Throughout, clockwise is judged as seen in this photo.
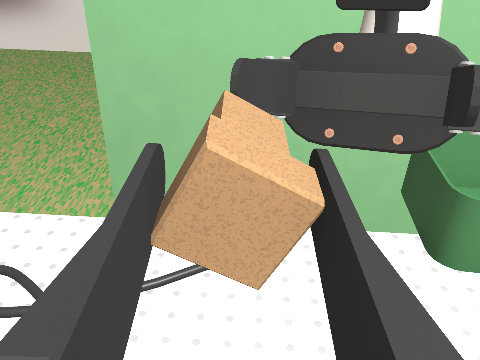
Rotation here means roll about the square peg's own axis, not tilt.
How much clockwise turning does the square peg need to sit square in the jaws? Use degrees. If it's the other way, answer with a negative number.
-28
